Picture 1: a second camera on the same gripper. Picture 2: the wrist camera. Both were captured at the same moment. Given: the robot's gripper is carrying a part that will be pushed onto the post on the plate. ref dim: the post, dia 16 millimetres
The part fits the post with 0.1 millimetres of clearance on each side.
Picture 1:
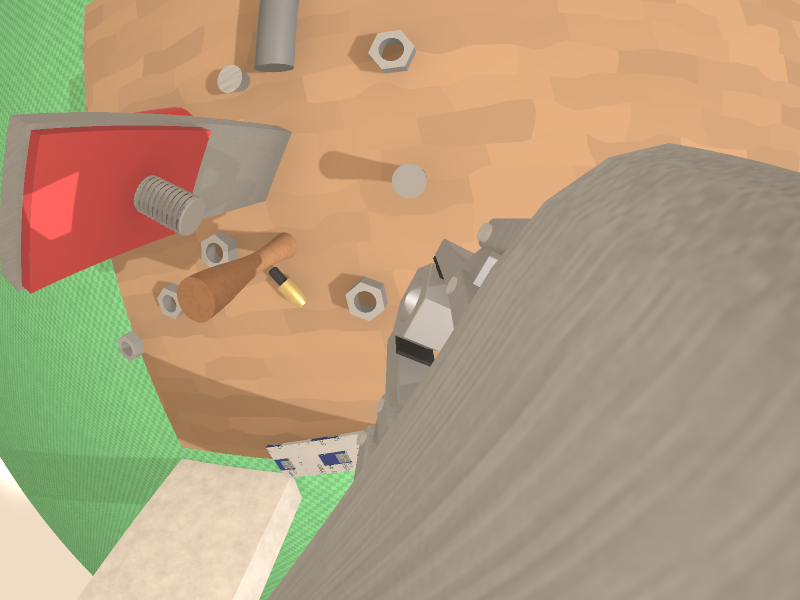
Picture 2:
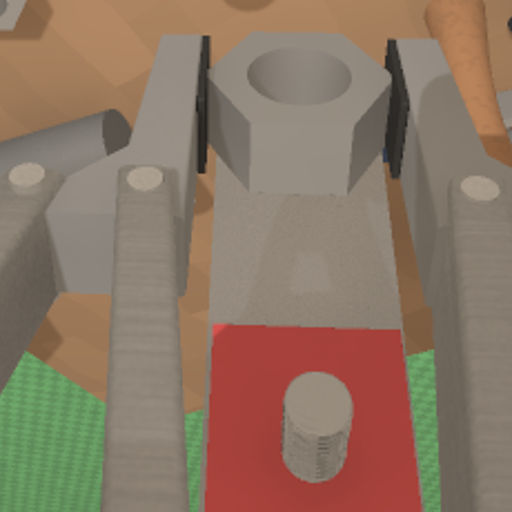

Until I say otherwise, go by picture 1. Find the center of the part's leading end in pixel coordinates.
[411, 299]
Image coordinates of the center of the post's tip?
[193, 217]
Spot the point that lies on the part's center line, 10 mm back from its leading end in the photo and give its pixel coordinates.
[437, 311]
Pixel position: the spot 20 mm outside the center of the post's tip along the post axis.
[235, 239]
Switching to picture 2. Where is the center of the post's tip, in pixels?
[318, 401]
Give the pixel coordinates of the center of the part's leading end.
[295, 143]
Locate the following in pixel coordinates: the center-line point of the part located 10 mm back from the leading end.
[298, 93]
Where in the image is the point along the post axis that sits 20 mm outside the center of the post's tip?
[323, 357]
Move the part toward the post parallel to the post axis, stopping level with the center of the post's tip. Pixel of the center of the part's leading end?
[283, 390]
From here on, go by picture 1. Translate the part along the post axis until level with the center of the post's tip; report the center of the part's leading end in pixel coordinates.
[202, 197]
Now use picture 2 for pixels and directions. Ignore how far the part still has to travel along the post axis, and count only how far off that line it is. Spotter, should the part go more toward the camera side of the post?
Yes
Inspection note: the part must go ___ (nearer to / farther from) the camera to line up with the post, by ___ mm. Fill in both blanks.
Nearer to, 1.6 mm
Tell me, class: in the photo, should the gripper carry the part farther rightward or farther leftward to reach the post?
It should carry it farther rightward.
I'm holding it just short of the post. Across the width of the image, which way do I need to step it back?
To the right.
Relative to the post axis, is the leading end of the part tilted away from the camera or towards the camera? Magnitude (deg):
10° towards
